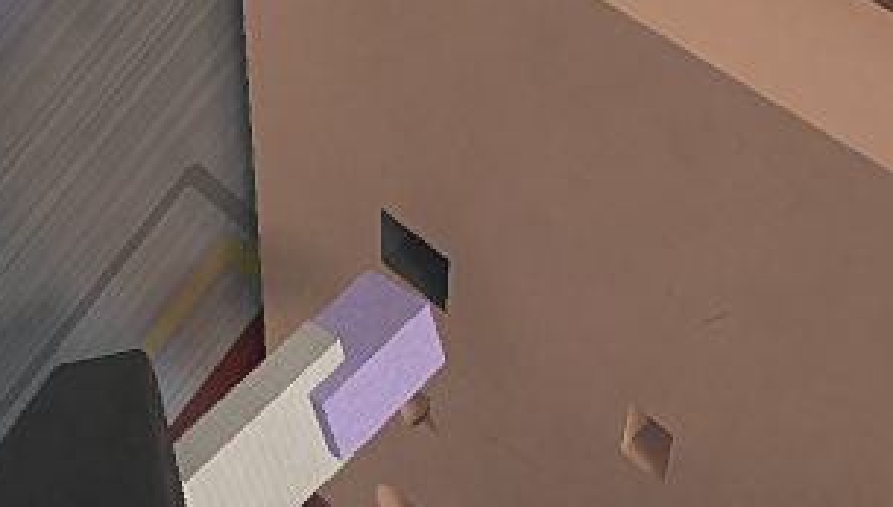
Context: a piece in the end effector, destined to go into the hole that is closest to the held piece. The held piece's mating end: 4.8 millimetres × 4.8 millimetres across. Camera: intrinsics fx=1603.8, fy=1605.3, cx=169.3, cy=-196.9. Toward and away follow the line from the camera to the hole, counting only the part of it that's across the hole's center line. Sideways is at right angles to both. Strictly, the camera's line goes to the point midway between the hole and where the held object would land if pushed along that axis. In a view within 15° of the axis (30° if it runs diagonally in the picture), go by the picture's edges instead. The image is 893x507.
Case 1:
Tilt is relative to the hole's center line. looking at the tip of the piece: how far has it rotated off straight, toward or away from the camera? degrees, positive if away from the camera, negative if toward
-2°

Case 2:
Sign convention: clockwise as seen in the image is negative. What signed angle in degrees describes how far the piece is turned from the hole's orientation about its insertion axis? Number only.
16

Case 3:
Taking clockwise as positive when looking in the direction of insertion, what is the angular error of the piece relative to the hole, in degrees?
-16°

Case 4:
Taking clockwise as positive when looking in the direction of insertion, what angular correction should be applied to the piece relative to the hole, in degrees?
16°

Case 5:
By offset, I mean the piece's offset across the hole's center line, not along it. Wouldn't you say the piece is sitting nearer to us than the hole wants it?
Yes

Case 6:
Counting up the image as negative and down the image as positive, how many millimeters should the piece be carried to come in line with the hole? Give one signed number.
-2.1 mm
